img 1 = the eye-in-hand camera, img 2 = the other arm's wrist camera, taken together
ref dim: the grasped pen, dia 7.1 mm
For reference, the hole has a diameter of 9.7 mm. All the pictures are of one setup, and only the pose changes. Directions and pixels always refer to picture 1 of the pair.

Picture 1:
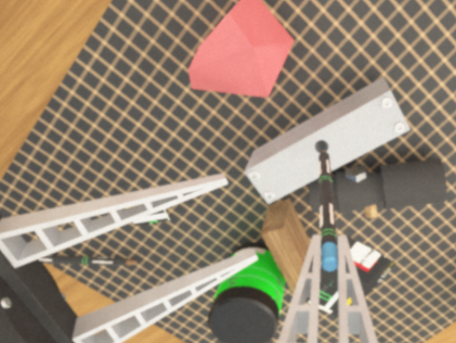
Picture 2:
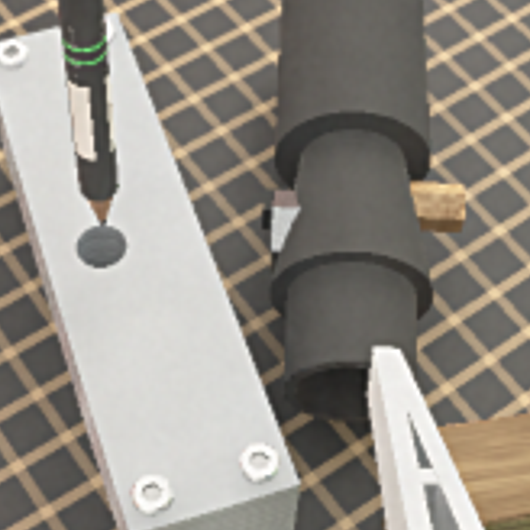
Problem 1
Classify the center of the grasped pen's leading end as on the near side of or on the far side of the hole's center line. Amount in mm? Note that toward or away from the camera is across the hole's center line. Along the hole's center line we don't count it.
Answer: far side, 0.1 mm
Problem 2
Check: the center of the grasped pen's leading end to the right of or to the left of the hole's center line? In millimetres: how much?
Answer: right, 1.6 mm
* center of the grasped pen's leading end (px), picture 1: [323, 149]

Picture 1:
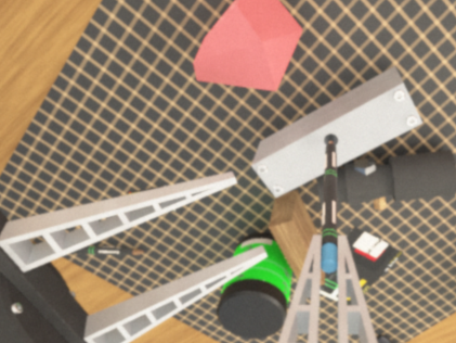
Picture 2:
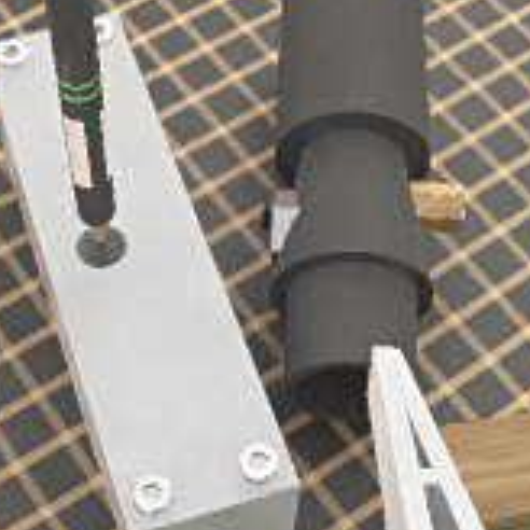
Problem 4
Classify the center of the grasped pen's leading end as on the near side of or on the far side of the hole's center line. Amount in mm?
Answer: 0.0 mm
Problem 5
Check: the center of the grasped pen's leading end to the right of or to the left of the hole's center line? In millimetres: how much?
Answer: 0.0 mm
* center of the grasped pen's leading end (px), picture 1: [331, 140]
